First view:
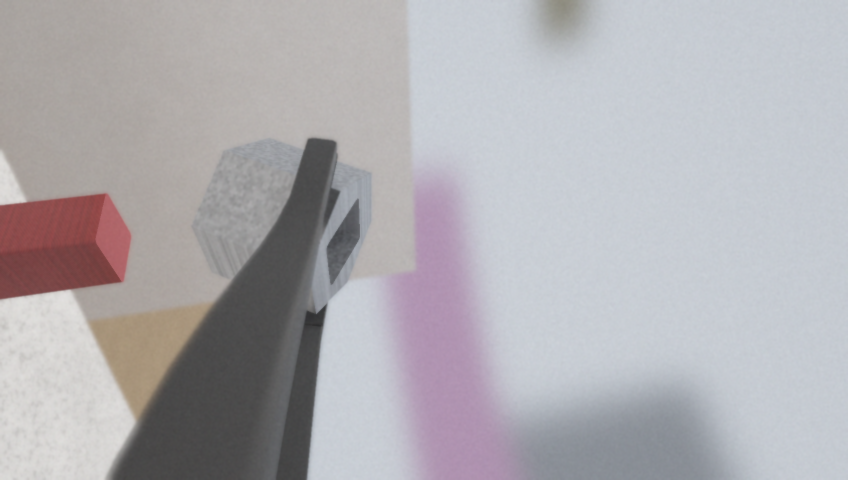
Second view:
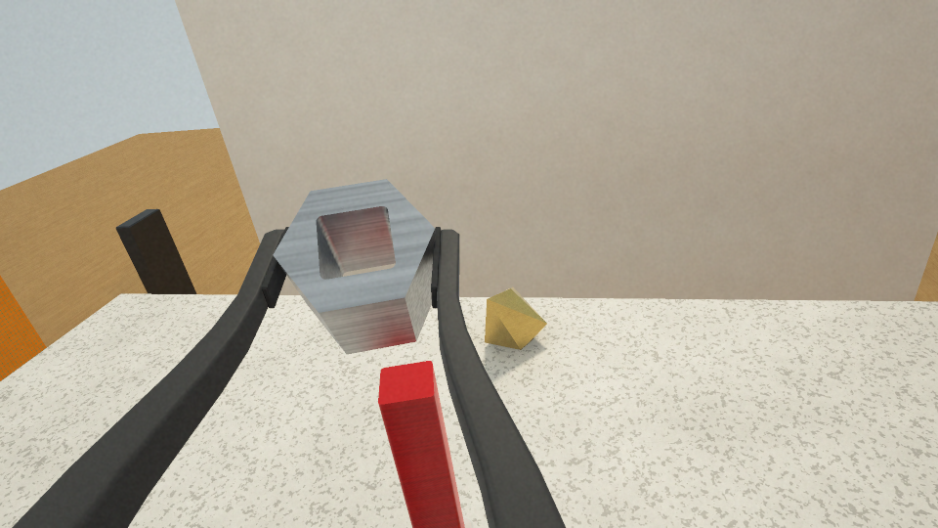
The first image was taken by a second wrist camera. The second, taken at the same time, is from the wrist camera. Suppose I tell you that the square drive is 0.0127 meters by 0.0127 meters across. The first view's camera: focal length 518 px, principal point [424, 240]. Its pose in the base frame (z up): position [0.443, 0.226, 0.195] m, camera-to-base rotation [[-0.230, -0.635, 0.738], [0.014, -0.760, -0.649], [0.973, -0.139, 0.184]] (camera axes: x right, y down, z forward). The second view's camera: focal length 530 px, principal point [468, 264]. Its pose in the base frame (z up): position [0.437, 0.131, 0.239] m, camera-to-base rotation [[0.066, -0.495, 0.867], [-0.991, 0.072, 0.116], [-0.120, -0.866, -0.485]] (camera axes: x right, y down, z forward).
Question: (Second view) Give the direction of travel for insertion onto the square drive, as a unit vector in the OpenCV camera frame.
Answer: [0.12, 0.87, 0.49]
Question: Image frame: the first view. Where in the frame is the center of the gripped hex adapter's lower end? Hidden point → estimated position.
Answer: [239, 203]
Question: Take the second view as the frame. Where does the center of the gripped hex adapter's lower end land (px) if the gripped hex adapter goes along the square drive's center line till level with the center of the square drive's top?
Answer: [395, 376]
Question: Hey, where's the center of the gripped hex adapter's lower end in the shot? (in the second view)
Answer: [375, 294]
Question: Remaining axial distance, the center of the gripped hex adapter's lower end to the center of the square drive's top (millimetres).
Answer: 23.3 mm
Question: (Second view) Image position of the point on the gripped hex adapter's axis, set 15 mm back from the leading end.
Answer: [362, 261]
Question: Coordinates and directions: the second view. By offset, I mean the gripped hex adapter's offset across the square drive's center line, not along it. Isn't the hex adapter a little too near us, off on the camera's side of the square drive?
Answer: No
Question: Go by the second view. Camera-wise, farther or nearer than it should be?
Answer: Farther
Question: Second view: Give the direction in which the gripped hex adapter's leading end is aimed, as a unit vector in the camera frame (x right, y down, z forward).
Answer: [0.00, 0.46, 0.89]
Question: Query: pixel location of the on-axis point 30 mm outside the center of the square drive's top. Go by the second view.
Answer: [380, 270]
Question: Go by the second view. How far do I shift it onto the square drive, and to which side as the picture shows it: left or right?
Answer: 2.2 mm to the right
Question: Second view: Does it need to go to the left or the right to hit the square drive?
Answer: right
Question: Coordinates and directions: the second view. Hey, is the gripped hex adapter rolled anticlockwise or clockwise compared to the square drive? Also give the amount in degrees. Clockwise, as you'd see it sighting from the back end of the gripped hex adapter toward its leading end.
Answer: 3 degrees anticlockwise
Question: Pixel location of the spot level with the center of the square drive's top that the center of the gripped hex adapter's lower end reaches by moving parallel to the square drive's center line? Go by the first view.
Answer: [111, 219]
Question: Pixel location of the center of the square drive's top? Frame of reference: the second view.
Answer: [406, 381]
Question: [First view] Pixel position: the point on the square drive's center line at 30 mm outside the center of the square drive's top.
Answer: [277, 217]
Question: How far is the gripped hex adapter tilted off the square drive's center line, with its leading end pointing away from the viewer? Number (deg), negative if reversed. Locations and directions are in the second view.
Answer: 34
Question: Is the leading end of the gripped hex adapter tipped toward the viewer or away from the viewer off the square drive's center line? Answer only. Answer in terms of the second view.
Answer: away
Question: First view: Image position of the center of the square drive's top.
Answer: [115, 237]
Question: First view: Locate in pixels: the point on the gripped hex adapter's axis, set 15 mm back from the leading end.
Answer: [307, 228]
